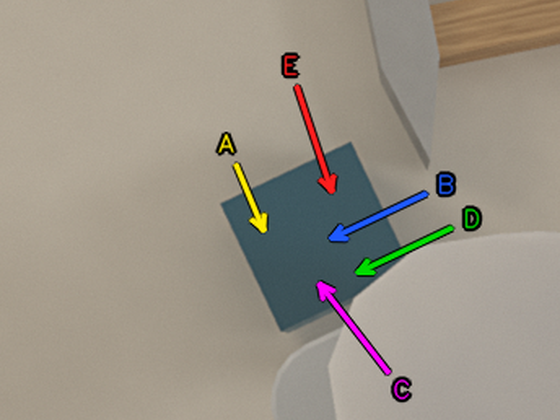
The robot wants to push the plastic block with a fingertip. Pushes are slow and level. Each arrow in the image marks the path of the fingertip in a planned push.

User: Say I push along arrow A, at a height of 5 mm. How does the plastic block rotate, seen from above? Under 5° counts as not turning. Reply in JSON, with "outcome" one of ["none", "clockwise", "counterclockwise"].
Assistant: {"outcome": "counterclockwise"}
